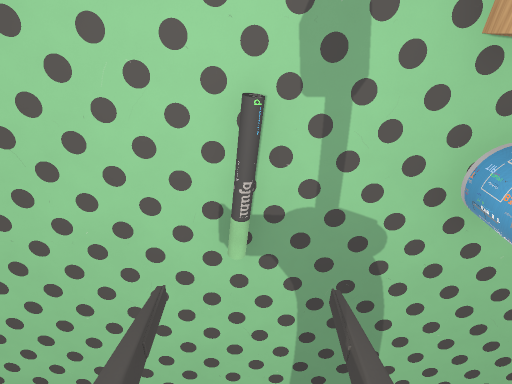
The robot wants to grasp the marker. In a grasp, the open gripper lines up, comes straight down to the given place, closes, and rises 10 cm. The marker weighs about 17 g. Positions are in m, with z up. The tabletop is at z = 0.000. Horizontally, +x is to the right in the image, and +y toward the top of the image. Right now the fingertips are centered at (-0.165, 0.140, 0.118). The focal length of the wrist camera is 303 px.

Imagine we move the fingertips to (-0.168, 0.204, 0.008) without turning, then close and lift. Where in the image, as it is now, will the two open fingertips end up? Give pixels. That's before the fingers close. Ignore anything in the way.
(190, 106) and (302, 110)

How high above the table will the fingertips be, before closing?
0.008 m

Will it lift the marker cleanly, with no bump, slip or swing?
Yes
